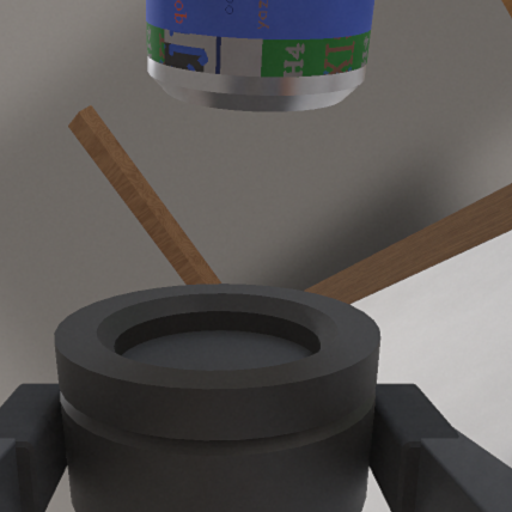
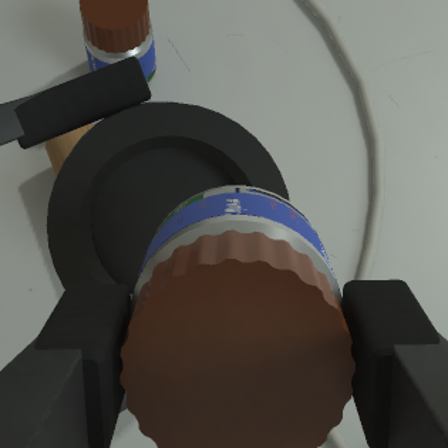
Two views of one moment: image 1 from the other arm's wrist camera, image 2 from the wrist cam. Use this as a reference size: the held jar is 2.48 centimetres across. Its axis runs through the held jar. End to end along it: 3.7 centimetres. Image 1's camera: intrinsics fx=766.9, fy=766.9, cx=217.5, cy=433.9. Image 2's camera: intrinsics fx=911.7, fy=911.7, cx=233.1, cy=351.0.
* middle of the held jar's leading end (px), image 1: (255, 91)
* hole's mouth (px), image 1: (217, 326)
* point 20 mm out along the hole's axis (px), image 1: (215, 157)
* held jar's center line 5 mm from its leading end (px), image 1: (257, 43)
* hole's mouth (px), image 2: (171, 229)
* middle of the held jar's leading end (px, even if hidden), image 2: (236, 272)
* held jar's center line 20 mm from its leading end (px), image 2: (236, 319)
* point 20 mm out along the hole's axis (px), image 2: (181, 249)
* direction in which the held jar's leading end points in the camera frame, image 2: [0.00, -0.35, 0.94]
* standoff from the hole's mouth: 26.6 mm
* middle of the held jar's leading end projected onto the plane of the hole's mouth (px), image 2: (214, 242)
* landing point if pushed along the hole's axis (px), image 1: (252, 312)
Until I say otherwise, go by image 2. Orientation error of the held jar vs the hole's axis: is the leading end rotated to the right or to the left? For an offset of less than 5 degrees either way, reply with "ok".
right
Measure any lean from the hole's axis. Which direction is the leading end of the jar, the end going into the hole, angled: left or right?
right
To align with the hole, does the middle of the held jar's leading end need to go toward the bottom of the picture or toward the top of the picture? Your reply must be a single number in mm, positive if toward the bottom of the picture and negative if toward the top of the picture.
-2.3
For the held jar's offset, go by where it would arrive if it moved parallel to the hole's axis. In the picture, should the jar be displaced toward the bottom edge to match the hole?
No
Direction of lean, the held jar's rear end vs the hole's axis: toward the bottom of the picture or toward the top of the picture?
down
